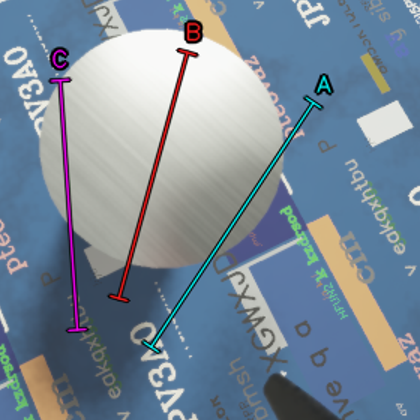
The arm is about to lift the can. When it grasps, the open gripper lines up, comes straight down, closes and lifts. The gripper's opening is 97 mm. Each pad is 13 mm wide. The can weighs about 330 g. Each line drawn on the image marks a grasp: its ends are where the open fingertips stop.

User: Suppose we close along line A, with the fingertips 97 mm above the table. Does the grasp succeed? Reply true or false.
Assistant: false
